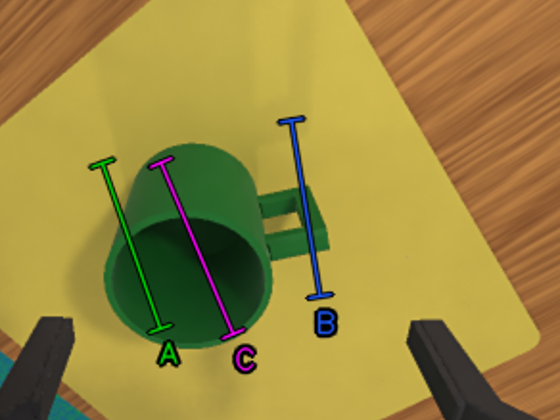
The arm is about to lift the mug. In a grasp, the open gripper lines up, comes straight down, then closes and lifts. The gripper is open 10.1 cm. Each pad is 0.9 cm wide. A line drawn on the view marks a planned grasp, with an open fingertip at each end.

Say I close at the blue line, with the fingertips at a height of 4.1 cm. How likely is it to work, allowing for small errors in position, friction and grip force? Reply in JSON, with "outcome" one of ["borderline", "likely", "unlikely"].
{"outcome": "likely"}
